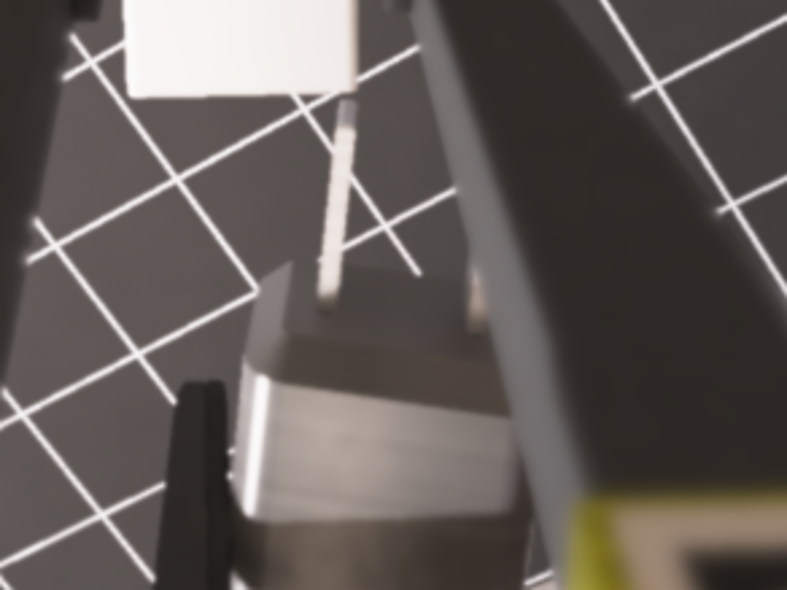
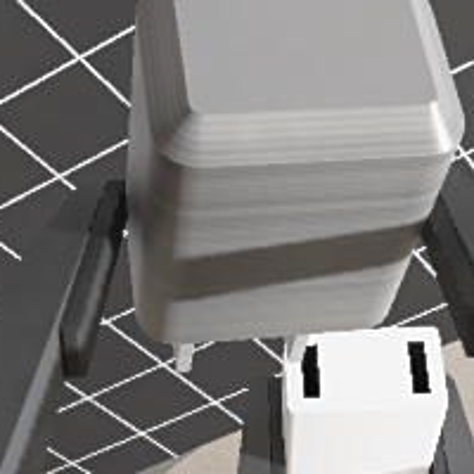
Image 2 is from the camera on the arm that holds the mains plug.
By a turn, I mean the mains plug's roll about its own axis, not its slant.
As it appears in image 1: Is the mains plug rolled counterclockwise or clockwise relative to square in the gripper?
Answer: Clockwise
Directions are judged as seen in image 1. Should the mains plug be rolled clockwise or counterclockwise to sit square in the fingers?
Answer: Counterclockwise
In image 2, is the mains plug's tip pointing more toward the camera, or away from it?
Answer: Away
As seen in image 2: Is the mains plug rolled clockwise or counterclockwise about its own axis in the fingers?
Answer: Counterclockwise
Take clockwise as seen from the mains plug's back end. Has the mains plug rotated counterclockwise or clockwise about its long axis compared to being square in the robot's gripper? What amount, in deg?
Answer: Counterclockwise, 6°
